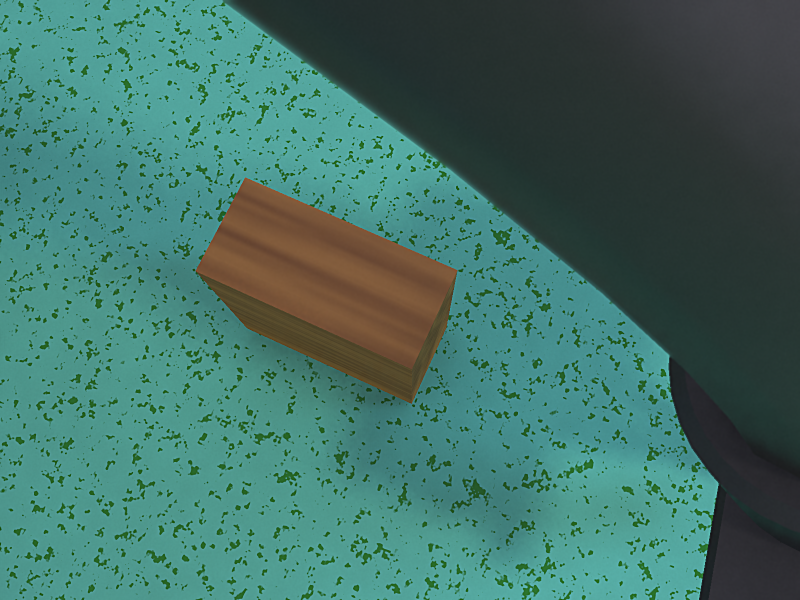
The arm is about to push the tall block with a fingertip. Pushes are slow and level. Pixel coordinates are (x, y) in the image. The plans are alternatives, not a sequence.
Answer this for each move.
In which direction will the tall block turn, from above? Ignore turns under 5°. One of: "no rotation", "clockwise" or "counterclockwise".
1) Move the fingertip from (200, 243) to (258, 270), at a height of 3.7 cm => no rotation
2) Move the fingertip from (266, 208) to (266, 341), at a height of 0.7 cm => counterclockwise
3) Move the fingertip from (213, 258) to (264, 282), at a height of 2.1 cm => no rotation
